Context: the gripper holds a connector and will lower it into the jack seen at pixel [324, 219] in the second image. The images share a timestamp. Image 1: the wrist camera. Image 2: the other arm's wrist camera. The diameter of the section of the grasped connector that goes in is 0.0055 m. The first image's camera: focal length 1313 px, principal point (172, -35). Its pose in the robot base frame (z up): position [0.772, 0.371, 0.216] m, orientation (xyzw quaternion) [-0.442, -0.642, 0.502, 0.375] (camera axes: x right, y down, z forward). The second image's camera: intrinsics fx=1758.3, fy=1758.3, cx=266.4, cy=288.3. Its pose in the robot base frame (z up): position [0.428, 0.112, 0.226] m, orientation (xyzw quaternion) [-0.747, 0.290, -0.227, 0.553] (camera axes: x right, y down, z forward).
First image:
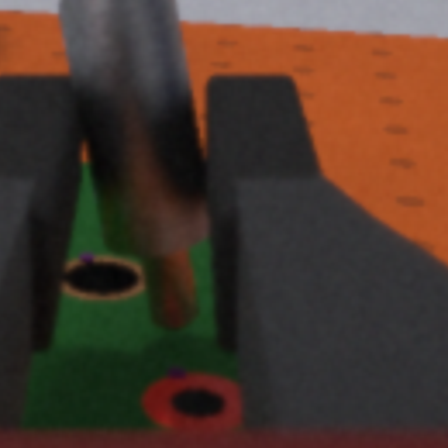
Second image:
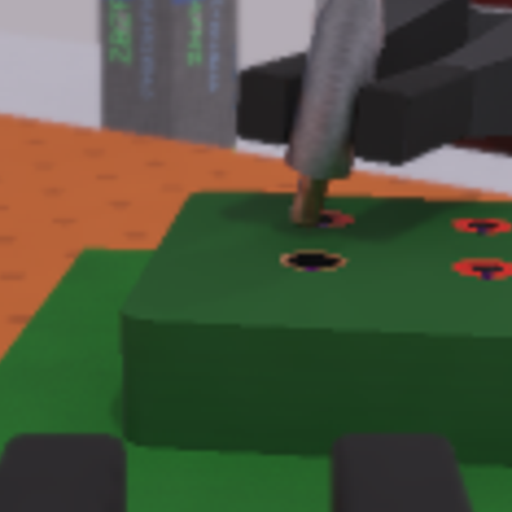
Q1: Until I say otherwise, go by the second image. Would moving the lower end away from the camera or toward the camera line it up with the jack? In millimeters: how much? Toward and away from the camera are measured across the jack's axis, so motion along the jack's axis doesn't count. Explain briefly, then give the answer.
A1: The second image: lower end at (304, 224), jack at (324, 219)
The first image: lower end at (176, 322), jack at (198, 403)
Let g be the gap along the axis, d the offset away from the second image's camera, and s the offset to the right in the second image
s ≈ -3.7 mm
In the second image it looks -1.1 mm out along the axis: 0.97 g + 0.25 d = -1.1
In the first image it looks 8.4 mm out along the axis: 0.86 g - 0.45 d - 0.24 s = 8.4
Solving: g = 2.1 mm, d = -12.6 mm
=> Away, 12.6 mm

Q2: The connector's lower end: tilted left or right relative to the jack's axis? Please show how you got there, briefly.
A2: Lower end at (304, 224)
30 mm back along its center line: (340, 66)
If it were straight, that would be at (308, 59)
The difference has a component of 32.6 px right
At about 5.71 px/mm, that's 32.6 / 5.71 = 5.7 mm
Its rear end leans asin(5.7 / 30) = 11° that way, so its lower end points left
=> Left

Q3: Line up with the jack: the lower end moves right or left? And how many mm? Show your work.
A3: Lower end at (304, 224), jack at (324, 219)
Gap along the axis ≈ 2.1 mm
Pushed straight in, it lands at (303, 235)
Its miss has a component of 19.8 px left
Scale that way ≈ 5.42 px/mm
Offset = 19.8 / 5.42 = 3.7 mm
=> Right, 3.7 mm

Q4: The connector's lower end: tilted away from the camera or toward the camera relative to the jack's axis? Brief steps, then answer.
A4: If it were straight, the connector would be seen about 76° from end-on
It's seen about 71° from end-on
Its rear end leans 76 - 71 = 5° toward the camera, so its lower end points away from the camera
=> Away

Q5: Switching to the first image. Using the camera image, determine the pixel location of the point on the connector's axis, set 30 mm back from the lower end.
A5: (128, 66)

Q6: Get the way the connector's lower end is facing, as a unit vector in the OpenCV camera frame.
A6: [0.17, 0.96, 0.22]

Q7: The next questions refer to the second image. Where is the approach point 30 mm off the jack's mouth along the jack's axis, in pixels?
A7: (328, 60)

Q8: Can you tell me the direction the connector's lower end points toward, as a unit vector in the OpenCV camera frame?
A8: [-0.21, 0.91, 0.36]

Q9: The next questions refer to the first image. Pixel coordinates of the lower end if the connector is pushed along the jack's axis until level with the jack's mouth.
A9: (175, 339)

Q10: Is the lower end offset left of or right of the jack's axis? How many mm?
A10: Left, 2.6 mm

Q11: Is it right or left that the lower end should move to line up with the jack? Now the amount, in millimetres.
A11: Right, 2.6 mm
